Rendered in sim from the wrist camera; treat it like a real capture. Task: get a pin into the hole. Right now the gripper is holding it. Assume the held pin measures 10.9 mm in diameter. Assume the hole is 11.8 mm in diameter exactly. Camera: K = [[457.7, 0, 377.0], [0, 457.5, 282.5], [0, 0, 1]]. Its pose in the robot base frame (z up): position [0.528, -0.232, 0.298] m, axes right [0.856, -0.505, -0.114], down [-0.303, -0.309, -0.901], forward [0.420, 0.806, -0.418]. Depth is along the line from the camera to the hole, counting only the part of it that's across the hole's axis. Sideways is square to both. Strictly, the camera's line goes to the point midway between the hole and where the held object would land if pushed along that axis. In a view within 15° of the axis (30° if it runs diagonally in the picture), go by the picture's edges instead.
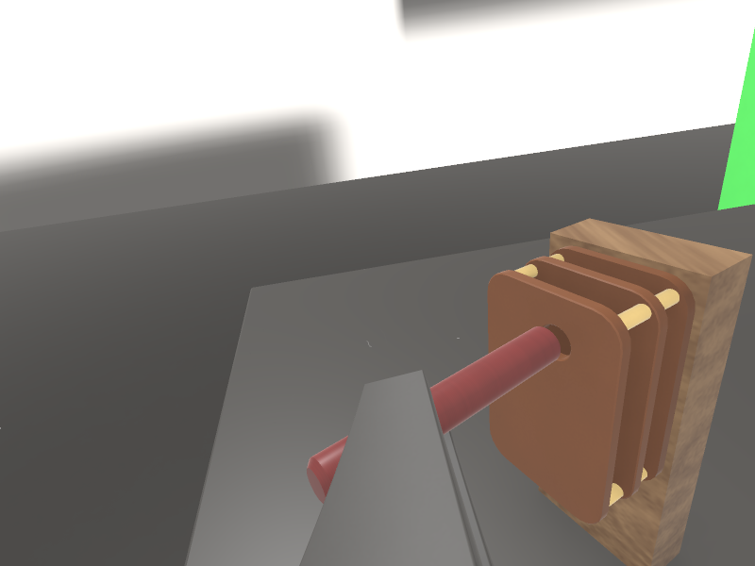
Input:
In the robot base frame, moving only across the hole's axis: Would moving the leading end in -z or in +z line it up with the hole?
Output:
-z
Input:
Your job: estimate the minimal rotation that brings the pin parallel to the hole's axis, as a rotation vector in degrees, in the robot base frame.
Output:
[0, -1, -6]
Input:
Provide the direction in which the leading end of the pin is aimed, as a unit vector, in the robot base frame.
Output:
[0.99, 0.10, -0.02]
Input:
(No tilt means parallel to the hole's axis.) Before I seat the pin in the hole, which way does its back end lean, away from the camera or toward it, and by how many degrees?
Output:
Toward the camera, by 5 degrees.
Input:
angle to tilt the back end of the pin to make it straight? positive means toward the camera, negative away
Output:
-5°
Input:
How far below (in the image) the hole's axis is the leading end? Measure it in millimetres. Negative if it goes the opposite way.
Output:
-1.1
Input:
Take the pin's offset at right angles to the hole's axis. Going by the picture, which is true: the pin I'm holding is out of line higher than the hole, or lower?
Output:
higher
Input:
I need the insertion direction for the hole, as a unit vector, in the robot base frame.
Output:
[1.00, 0.00, 0.00]
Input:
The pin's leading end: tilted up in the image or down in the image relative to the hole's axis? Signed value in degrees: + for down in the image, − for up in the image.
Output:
-3
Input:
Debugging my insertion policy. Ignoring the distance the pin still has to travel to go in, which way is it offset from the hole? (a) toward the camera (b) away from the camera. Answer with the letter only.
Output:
a
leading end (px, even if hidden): (547, 342)
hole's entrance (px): (554, 342)
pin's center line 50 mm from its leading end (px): (416, 423)
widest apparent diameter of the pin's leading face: 28 px
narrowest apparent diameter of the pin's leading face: 19 px
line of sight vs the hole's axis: 49°
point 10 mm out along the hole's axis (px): (531, 354)
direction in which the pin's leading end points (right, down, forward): [0.80, -0.32, 0.51]
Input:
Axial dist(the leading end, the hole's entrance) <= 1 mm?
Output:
no
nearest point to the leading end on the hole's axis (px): (529, 355)
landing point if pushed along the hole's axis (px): (572, 329)
